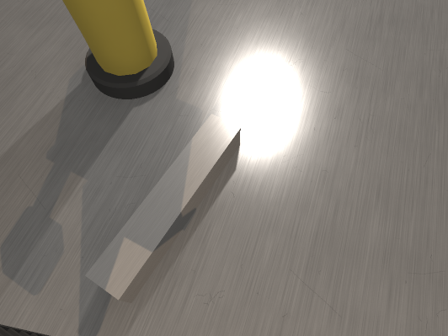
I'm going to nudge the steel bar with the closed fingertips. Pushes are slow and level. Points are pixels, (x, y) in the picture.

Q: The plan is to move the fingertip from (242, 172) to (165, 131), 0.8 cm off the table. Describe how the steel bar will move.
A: It slides, and turns counterclockwise by about 40° (seen from above).
